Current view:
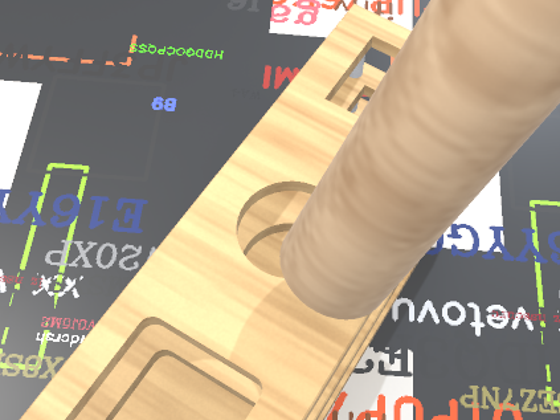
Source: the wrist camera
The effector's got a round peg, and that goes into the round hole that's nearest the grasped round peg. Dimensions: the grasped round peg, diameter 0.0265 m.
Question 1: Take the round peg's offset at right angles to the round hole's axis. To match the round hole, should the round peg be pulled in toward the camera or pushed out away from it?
Pushed out
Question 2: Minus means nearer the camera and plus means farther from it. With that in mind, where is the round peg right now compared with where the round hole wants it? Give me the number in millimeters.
-13 mm
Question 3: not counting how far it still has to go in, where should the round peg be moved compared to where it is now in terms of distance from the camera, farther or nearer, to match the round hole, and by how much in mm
farther, 13 mm
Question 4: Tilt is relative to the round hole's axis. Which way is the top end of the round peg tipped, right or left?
It's tipped right.
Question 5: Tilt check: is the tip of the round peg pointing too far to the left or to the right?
left
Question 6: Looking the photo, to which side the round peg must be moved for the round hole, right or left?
Left
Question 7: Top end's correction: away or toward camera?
toward
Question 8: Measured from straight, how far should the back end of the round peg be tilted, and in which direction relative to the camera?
8.8°, toward the camera
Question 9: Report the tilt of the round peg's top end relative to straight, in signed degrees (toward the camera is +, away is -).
-8.8°
